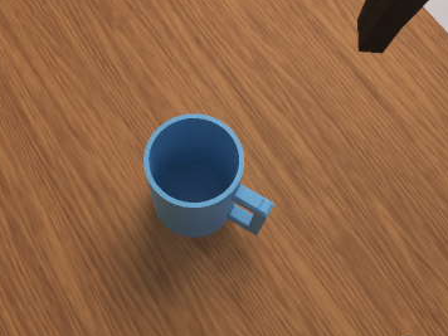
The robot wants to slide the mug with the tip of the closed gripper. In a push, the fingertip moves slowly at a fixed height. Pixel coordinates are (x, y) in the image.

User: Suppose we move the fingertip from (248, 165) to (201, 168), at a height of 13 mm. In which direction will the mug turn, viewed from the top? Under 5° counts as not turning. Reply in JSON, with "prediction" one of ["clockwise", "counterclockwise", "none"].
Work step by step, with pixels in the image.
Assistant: In the image, it goes mostly left.
The center of mass is at (200, 186). Projected to the push's height, it's at (200, 196).
The push's line passes above the center of mass.
Pushing left, above the center of mass, turns it counterclockwise.
Answer: {"prediction": "counterclockwise"}
